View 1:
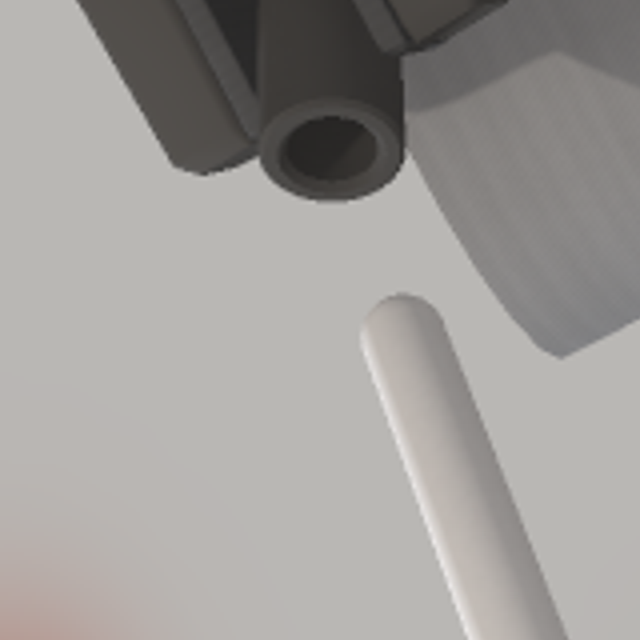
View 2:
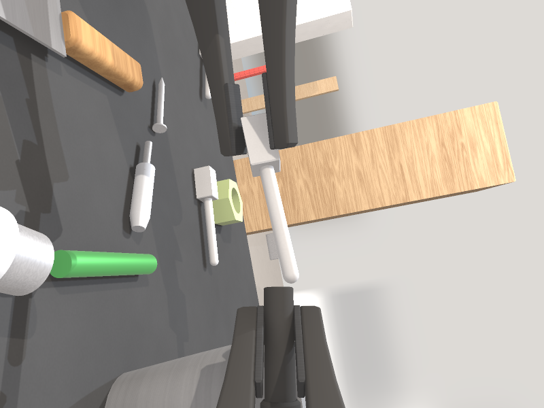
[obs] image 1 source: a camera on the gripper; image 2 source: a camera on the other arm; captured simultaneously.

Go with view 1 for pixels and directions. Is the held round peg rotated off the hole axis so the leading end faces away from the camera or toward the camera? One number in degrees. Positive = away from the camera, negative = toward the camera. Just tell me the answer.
1
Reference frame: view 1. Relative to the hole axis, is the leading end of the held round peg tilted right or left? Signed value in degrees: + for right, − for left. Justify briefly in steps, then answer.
Leading end at (392, 307)
20 mm back along its center line: (472, 519)
If it were straight, that would be at (401, 532)
The difference has a component of 71.9 px right
At about 15.1 px/mm, that's 71.9 / 15.1 = 4.8 mm
Its tail end leans asin(4.8 / 20) = 14° that way, so its leading end points left
=> -14
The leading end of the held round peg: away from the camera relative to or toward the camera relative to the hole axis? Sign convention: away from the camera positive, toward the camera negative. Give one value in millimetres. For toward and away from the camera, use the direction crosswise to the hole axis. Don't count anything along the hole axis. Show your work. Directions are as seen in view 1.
View 1: leading end at (392, 307), hole at (332, 155)
View 2: leading end at (292, 283), hole at (278, 287)
Let g be the gap along the axis, d the offset away from view 1's camera, and s the offset to the right in view 1
s ≈ 3.8 mm
In view 1 it looks 10.9 mm out along the axis: 0.71 g + 0.7 d - 0.01 s = 10.9
In view 2 it looks 1.5 mm out along the axis: 1.0 g - 0.05 d - 0.04 s = 1.5
Solving: g = 2.3 mm, d = 13.3 mm
=> 13.3
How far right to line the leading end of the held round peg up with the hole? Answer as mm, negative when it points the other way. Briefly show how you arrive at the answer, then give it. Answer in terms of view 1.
Leading end at (392, 307), hole at (332, 155)
Gap along the axis ≈ 2.3 mm
Pushed straight in, it lands at (391, 283)
Its miss has a component of 55.1 px right
Scale that way ≈ 14.35 px/mm
Offset = 55.1 / 14.35 = 3.8 mm
=> -3.8
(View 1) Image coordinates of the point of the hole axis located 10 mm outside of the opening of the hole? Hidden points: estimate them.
(334, 263)
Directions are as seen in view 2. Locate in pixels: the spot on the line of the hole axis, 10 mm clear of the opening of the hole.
(277, 258)
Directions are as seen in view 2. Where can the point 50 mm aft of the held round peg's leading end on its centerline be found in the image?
(265, 164)
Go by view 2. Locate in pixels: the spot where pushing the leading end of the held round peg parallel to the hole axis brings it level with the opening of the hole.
(292, 289)
